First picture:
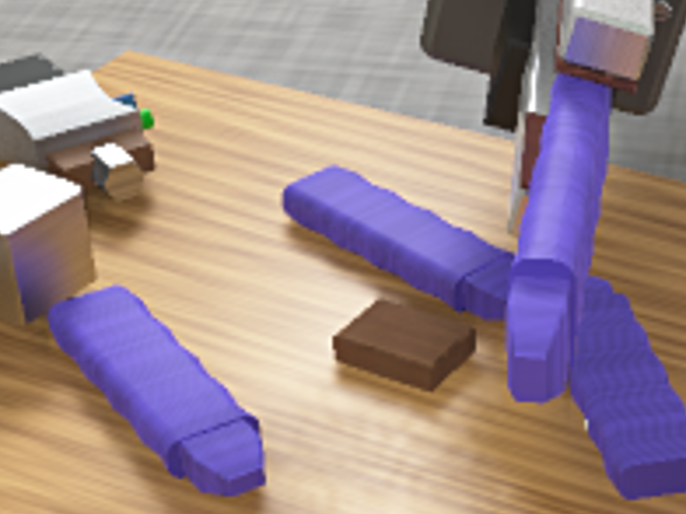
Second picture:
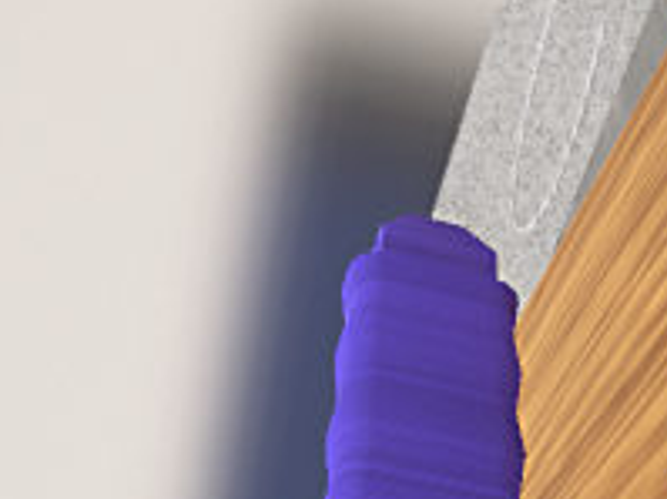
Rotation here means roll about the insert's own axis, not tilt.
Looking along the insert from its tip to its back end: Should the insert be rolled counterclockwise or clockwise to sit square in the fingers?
clockwise
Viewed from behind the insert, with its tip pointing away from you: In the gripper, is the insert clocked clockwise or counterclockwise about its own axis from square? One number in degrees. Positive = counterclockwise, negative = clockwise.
-15
